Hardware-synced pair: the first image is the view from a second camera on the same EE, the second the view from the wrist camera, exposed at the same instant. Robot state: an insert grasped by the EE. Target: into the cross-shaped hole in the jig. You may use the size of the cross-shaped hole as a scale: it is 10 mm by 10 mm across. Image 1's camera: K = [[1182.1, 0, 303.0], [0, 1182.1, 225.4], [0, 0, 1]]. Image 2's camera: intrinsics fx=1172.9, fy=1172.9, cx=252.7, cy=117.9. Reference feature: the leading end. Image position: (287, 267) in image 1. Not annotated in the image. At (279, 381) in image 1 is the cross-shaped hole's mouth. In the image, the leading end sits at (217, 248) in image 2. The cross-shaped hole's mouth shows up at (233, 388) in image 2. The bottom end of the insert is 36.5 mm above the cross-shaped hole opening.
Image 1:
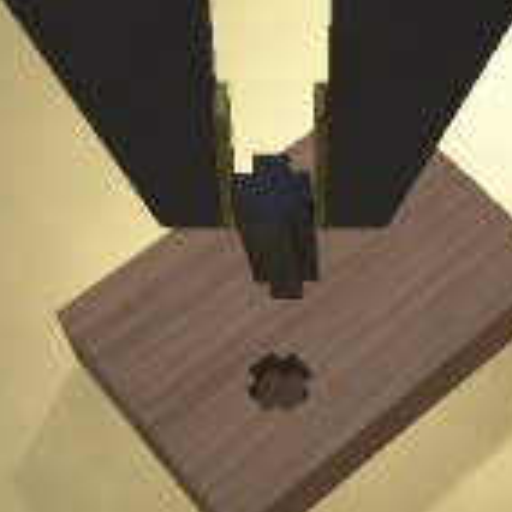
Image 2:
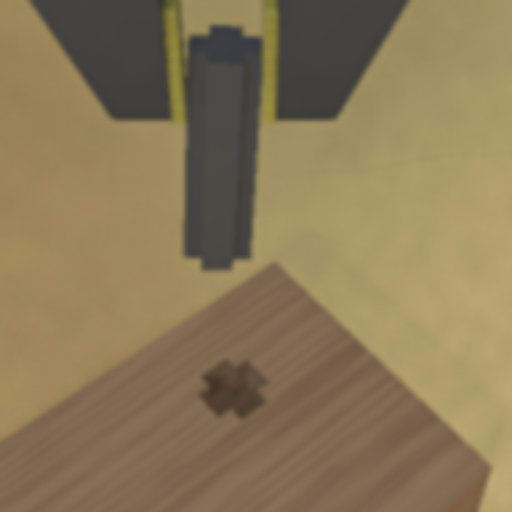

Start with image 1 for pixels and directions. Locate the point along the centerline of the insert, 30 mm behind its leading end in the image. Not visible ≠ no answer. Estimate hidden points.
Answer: (271, 192)
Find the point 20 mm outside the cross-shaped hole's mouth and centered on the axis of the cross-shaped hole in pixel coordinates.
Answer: (274, 331)
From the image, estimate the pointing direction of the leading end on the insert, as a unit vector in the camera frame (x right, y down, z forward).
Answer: [0.05, 0.32, 0.95]
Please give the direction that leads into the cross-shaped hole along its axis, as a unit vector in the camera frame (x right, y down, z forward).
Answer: [0.02, 0.49, 0.87]
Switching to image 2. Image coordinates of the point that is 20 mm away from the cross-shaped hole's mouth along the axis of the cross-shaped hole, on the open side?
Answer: (235, 310)
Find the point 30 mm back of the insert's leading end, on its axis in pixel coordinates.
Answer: (225, 50)
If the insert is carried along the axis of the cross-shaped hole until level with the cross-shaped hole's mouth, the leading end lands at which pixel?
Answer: (217, 400)
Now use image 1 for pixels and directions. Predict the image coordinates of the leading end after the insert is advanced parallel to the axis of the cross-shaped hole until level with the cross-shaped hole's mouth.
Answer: (294, 369)
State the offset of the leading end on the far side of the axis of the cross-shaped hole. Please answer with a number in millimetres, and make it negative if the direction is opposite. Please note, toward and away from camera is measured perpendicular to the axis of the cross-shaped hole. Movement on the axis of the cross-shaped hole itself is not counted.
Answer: +1.9
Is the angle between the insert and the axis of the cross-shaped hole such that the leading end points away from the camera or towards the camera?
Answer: Away
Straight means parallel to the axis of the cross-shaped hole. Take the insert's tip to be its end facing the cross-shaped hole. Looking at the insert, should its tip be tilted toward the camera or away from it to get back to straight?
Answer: toward
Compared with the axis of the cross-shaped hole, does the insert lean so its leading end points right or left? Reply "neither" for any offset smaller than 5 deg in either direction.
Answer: neither
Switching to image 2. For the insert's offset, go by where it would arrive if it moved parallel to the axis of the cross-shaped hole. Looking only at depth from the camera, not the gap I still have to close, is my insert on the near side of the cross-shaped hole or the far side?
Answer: It's on the near side.
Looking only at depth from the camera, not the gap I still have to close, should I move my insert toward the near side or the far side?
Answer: Toward the far side.
